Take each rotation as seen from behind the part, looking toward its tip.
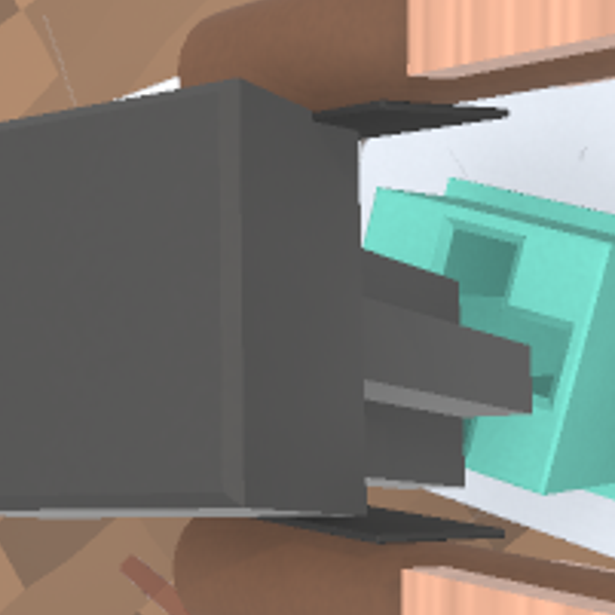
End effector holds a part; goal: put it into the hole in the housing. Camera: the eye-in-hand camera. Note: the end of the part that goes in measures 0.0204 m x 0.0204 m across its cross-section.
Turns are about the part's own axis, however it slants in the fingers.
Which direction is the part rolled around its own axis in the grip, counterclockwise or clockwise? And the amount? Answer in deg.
Counterclockwise, 5 deg

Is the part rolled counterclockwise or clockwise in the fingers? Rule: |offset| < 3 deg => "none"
Counterclockwise
